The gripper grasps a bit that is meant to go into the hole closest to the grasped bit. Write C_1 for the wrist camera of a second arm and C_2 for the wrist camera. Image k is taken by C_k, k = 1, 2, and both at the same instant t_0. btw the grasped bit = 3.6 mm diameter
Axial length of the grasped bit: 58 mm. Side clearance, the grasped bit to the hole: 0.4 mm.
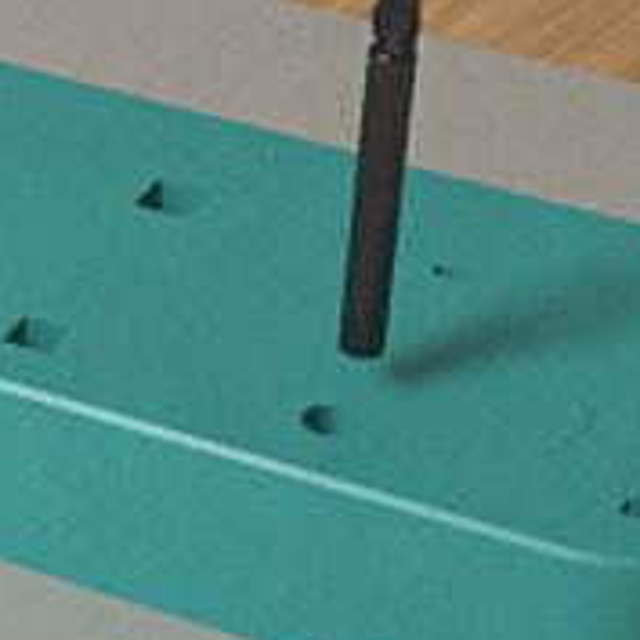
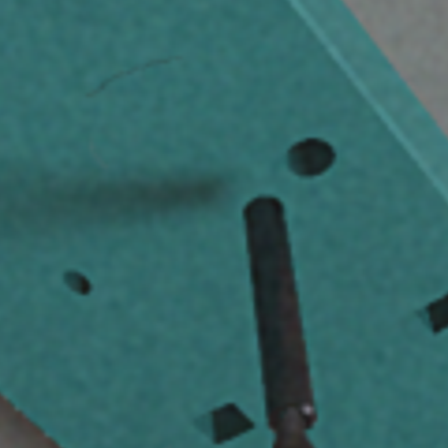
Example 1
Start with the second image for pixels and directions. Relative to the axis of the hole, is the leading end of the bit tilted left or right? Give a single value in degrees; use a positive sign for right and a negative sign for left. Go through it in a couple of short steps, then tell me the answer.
Leading end at [263, 209]
20 mm back along its center line: [285, 368]
If it were straight, that would be at [288, 369]
The difference has a component of 3.1 px left
At about 13.53 px/mm, that's 3.1 / 13.53 = 0.2 mm
Its rear end leans asin(0.2 / 20) = 1° that way, so its leading end points right
Answer: 1
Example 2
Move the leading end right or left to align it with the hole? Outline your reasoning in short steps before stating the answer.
Leading end at [263, 209], hole at [310, 158]
Gap along the axis ≈ 3.4 mm
Pushed straight in, it lands at [259, 185]
Its miss has a component of 54.6 px left
Scale that way ≈ 11.47 px/mm
Offset = 54.6 / 11.47 = 4.8 mm
Answer: right
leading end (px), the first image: [361, 350]
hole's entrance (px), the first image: [330, 419]
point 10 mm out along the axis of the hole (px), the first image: [339, 307]
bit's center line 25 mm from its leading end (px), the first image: [392, 57]
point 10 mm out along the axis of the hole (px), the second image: [325, 229]
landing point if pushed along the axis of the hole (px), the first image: [357, 388]
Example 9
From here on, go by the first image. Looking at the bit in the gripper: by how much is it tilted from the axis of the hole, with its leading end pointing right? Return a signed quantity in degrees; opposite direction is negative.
-1
